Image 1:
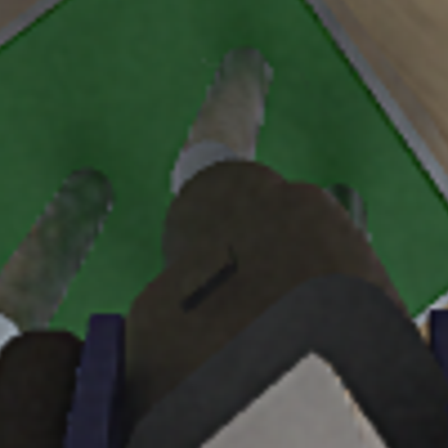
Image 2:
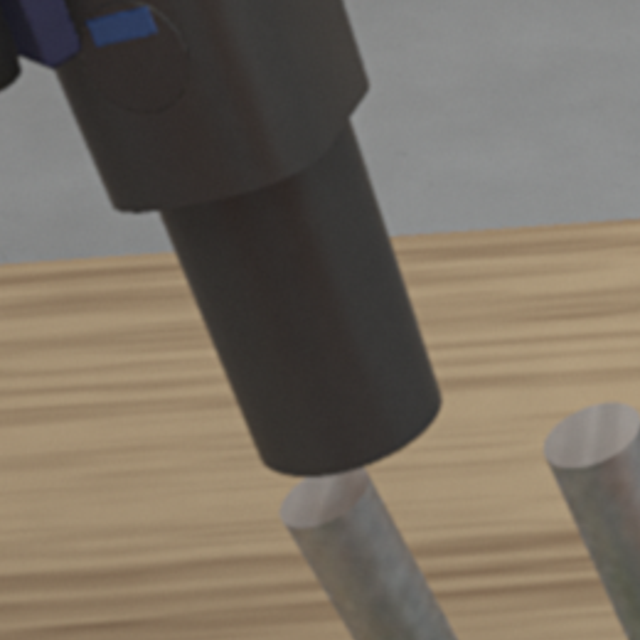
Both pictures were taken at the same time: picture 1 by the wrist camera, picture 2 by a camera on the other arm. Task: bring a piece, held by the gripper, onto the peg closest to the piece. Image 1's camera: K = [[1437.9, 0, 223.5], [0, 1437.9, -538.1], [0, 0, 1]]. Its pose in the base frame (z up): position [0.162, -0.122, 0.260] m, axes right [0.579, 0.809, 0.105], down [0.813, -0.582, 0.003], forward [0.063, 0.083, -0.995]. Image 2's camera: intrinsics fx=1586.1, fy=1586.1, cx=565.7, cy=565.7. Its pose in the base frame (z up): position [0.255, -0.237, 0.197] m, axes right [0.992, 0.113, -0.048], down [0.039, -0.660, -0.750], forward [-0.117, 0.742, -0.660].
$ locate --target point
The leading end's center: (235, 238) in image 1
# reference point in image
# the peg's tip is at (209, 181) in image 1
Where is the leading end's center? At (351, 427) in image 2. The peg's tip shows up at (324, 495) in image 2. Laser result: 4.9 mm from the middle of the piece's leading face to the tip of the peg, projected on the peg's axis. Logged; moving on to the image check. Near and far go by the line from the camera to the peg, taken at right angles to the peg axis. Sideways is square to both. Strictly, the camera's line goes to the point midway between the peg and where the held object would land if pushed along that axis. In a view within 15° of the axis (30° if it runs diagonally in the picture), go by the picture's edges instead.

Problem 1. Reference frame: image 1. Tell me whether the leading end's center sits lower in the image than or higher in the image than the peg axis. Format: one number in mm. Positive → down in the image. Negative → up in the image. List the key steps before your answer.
Leading end at (235, 238), peg at (209, 181)
Gap along the axis ≈ 4.9 mm
Pushed straight on, it lands at (239, 223)
Its miss has a component of 40.9 px down in the image
Scale that way ≈ 11.77 px/mm
Offset = 40.9 / 11.77 = 3.5 mm
So: 3.5
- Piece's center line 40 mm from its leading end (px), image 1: (284, 425)
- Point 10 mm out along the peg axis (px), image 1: (200, 210)
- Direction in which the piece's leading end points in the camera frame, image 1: [-0.07, 0.23, 0.97]
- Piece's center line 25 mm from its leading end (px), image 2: (221, 75)
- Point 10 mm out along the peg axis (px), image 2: (261, 384)
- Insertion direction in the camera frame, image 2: [0.34, 0.73, 0.60]
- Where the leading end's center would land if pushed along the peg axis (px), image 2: (380, 481)
